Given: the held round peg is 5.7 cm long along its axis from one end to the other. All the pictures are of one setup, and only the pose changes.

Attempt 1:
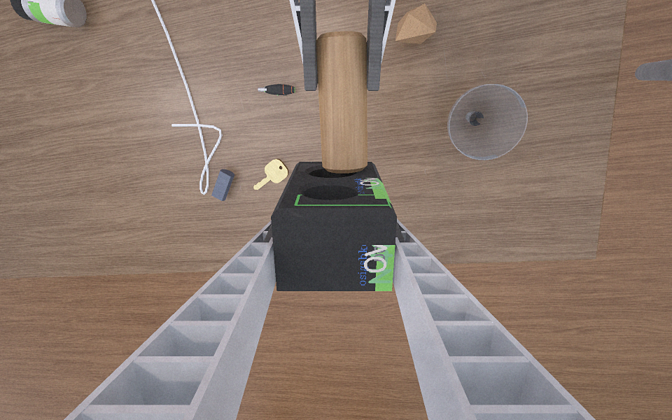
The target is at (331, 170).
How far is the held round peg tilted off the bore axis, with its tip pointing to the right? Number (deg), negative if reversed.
2

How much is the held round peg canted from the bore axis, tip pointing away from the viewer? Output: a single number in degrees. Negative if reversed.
-2

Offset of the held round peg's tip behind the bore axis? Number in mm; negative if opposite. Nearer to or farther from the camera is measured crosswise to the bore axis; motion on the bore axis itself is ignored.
0

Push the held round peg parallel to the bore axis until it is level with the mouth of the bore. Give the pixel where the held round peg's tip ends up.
(345, 170)

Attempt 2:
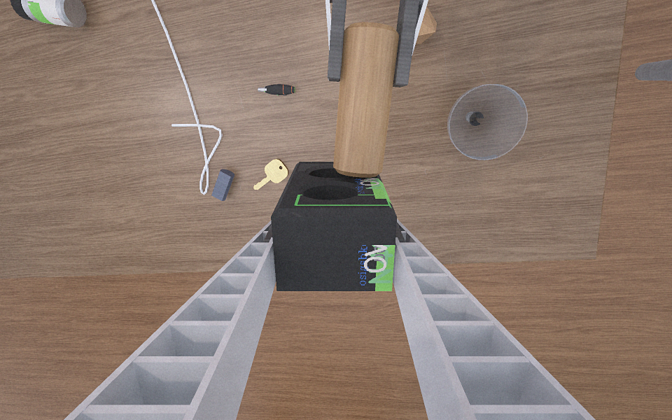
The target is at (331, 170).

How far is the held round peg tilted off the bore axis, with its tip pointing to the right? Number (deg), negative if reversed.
-5

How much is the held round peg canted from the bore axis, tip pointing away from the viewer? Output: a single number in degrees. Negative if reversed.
-4

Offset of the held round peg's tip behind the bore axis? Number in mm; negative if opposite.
-12

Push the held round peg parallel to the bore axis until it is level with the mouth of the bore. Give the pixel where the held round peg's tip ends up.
(357, 177)

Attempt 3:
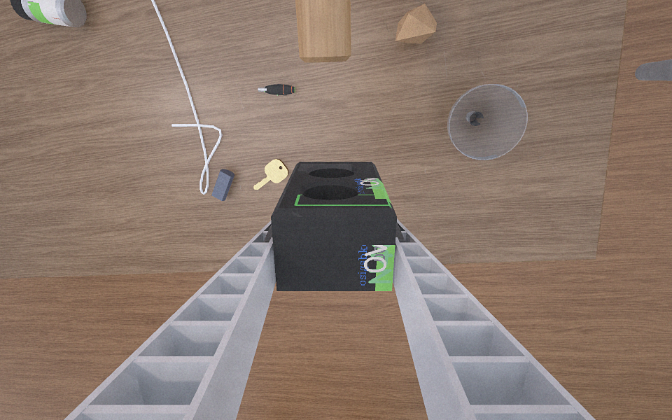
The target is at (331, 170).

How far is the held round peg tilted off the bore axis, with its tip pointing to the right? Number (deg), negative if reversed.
2

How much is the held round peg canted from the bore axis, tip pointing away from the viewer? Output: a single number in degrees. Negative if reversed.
4

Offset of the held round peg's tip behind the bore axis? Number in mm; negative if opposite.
-2

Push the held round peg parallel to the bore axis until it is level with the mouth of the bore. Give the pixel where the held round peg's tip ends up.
(326, 172)

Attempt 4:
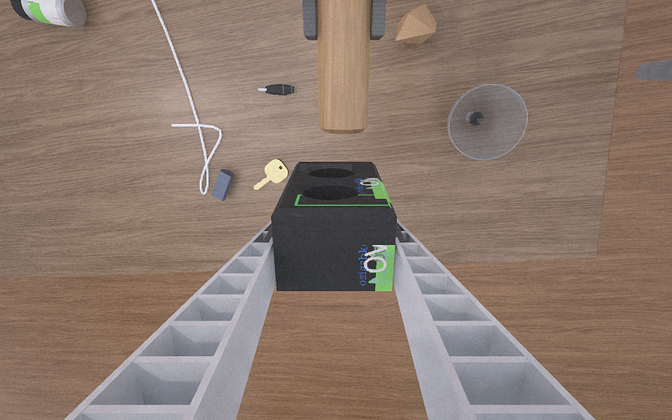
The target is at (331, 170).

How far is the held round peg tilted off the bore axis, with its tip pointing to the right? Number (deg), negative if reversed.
0

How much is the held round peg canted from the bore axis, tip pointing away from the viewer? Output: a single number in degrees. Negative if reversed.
0

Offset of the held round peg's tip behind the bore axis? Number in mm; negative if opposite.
-3

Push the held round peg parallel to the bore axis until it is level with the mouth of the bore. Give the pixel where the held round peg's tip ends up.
(342, 172)

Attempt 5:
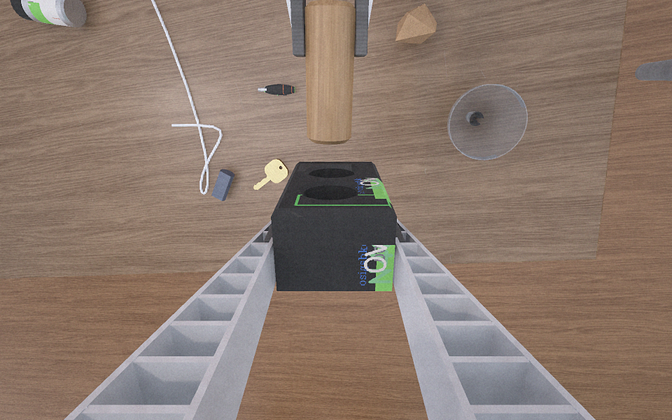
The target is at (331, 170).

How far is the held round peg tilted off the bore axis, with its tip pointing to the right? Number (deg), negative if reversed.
-1

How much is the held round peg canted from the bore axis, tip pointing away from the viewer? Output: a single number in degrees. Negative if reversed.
3

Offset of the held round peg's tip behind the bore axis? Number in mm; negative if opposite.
9

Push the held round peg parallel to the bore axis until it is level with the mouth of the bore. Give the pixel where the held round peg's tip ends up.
(329, 166)

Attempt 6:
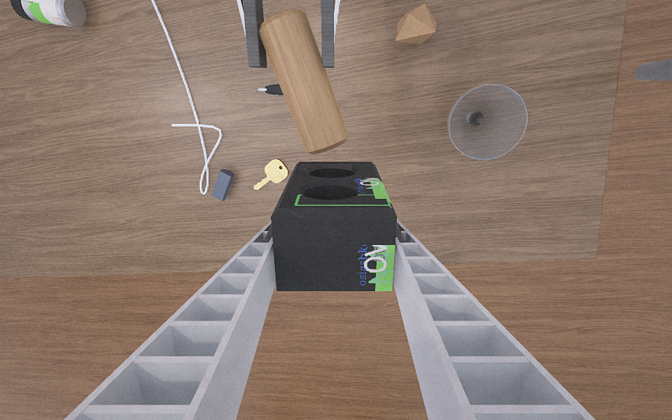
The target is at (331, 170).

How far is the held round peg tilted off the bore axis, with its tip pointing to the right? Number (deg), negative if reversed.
20

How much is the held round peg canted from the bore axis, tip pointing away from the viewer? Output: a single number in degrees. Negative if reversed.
-2

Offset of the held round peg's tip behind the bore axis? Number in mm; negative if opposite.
3

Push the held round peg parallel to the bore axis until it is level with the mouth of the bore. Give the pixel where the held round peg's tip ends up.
(329, 168)

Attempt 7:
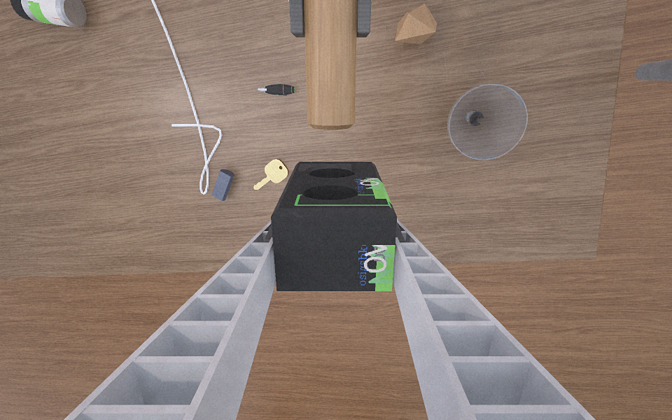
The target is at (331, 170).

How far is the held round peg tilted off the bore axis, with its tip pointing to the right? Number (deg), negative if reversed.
0

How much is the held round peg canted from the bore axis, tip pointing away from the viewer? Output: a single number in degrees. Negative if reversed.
0

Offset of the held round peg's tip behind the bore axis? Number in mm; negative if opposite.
0

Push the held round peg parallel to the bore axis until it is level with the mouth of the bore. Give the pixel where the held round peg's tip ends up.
(331, 170)
